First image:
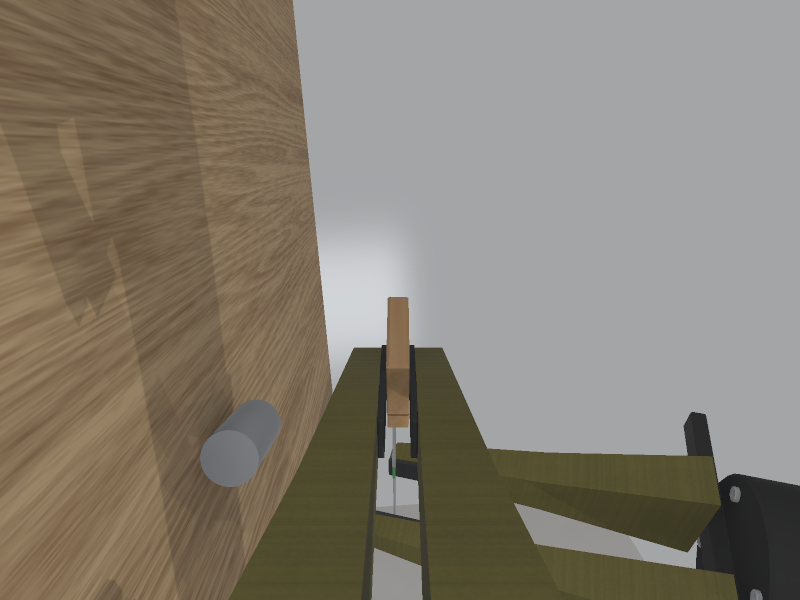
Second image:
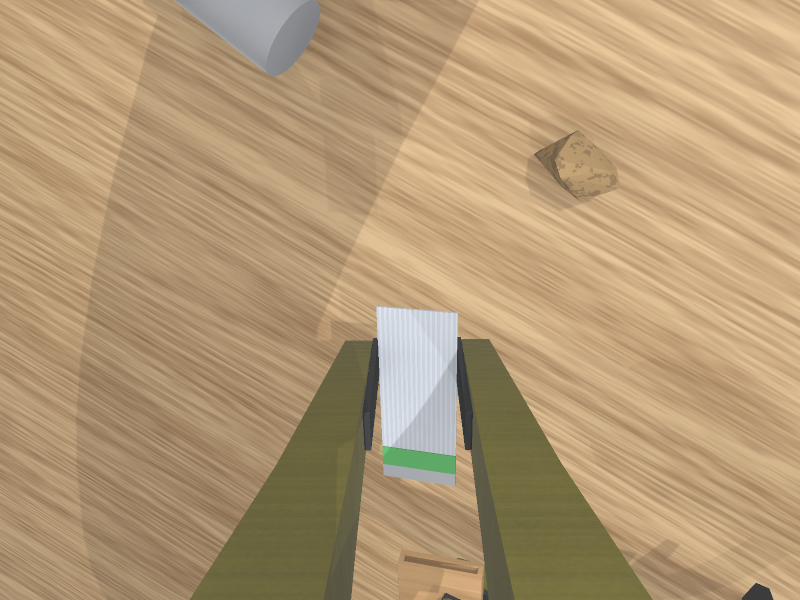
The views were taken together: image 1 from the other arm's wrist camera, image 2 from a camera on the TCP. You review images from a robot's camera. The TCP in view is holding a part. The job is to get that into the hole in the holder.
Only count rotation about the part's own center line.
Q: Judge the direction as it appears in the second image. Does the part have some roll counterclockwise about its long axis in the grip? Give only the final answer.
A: No

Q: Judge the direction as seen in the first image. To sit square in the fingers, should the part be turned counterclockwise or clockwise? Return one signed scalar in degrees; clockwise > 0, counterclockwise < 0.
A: 13

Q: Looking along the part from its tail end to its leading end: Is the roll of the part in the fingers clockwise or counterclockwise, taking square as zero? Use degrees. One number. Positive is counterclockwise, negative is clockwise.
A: -13
